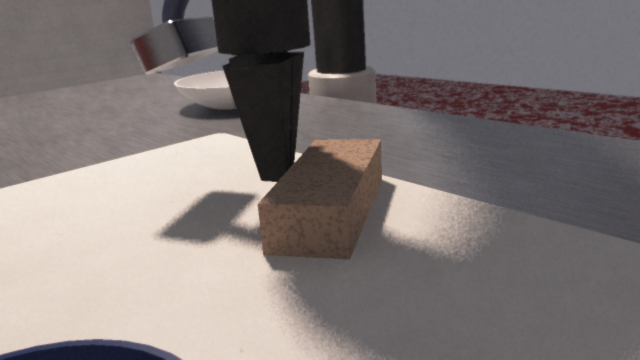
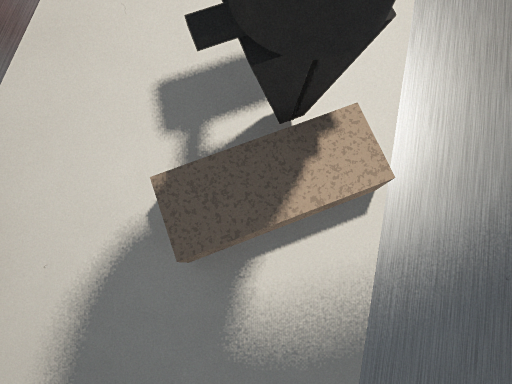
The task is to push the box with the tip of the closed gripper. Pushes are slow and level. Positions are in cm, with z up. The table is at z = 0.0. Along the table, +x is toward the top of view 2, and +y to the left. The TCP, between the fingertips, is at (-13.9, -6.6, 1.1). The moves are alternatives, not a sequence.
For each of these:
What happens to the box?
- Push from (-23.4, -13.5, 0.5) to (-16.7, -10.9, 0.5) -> It slides, and turns counterclockwise by about 25° (seen from above).
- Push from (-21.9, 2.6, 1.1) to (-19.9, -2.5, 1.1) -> It slides along with almost no turn.
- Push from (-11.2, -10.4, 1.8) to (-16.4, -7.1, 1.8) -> It slides, and turns clockwise by about 10° (seen from above).
